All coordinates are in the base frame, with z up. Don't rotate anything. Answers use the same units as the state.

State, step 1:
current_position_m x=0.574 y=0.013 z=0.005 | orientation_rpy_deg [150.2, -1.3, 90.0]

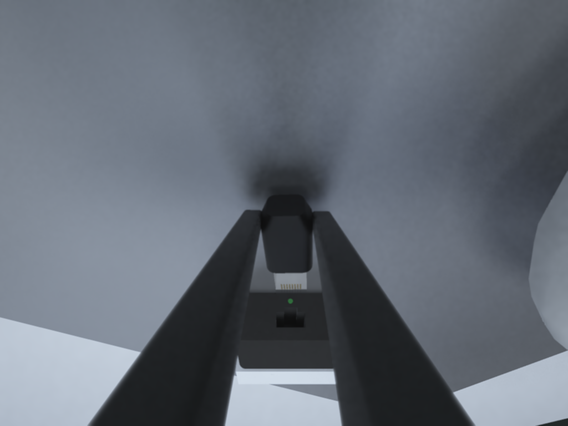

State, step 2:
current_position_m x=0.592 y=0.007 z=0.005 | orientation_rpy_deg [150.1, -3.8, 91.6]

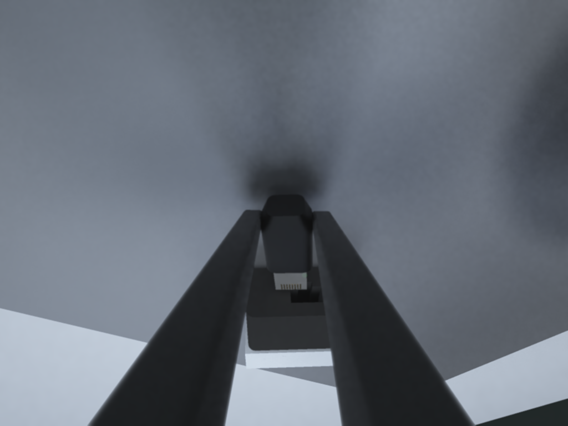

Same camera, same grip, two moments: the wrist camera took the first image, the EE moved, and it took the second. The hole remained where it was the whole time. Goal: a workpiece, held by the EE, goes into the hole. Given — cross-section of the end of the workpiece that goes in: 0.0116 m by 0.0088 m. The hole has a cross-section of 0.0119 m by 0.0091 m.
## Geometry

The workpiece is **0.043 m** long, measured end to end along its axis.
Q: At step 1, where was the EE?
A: x=0.574 y=0.013 z=0.005
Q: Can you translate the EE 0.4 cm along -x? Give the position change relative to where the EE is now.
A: x=-0.004 y=0.000 z=0.000
